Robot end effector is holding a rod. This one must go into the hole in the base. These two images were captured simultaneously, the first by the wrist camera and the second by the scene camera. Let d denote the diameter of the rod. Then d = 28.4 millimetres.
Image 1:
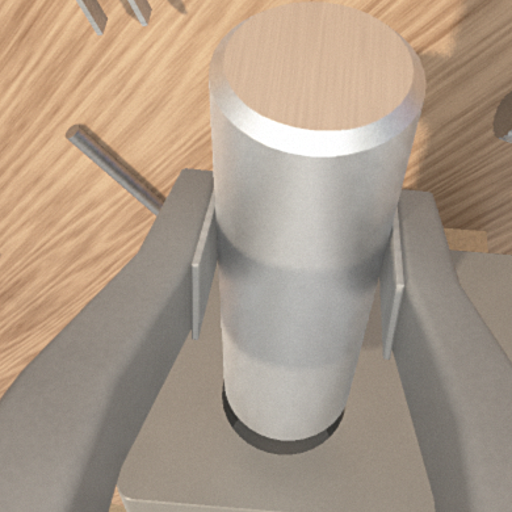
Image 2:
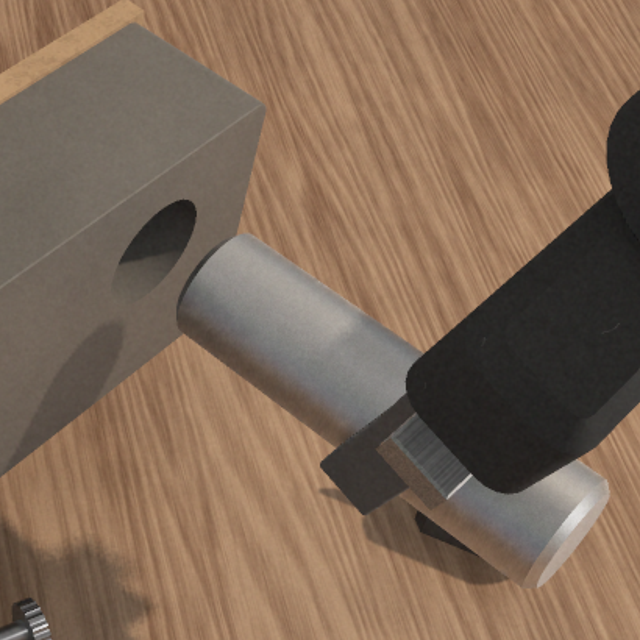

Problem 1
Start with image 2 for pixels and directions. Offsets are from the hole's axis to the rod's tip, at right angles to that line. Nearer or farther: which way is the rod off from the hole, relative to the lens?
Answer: Nearer
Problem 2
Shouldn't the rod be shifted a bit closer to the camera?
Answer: No
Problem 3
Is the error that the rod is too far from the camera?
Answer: No
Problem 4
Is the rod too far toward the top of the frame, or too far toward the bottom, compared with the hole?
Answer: Too far toward the top
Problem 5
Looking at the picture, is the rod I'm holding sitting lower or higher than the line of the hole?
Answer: higher
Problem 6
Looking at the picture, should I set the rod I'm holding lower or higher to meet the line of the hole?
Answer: lower
